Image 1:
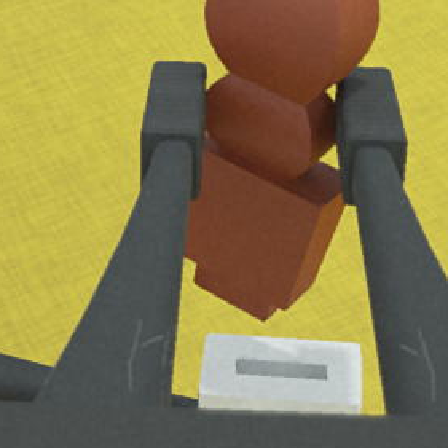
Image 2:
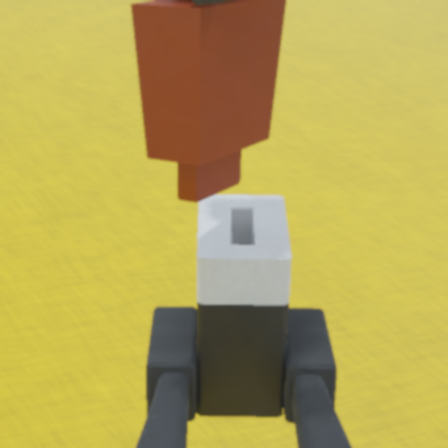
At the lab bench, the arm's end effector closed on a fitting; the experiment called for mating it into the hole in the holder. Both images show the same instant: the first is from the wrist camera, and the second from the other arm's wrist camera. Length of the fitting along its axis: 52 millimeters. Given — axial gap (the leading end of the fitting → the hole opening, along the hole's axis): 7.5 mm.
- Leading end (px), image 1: (233, 298)
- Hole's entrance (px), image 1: (281, 368)
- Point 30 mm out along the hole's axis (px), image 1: (291, 179)
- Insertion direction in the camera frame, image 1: [-0.02, 0.87, 0.50]
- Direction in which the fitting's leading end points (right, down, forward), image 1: [-0.15, 0.85, 0.51]
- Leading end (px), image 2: (209, 191)
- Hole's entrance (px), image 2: (242, 225)
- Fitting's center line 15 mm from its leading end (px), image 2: (211, 69)
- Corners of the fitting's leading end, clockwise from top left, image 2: (178, 200), (222, 181), (239, 184), (196, 203)
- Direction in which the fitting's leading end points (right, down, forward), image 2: [-0.01, 0.92, 0.38]
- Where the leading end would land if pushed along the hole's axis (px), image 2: (209, 246)
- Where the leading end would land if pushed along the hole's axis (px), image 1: (232, 342)

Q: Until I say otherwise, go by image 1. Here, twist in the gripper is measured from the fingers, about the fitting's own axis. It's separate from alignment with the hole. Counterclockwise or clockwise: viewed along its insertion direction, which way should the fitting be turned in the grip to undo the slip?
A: It should be turned counterclockwise in the grip.

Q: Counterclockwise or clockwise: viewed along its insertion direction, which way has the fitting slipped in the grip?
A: It has slipped clockwise in the grip.

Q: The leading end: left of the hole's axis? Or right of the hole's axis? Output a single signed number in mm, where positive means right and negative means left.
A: -7

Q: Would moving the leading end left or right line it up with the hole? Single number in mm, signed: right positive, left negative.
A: 7

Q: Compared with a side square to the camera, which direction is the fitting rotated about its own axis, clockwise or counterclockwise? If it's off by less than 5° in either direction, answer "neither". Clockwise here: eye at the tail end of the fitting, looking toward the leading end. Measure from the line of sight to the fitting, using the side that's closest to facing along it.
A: Clockwise

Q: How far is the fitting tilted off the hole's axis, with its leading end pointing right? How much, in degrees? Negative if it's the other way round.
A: -8

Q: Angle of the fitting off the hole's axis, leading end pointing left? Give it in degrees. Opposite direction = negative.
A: 8

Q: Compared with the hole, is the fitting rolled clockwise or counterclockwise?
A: Clockwise

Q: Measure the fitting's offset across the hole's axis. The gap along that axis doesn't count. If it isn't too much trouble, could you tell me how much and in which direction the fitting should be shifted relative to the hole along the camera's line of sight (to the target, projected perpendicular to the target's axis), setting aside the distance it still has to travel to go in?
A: 5 mm toward the camera

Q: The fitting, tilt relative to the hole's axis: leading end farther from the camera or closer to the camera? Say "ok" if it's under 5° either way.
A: ok
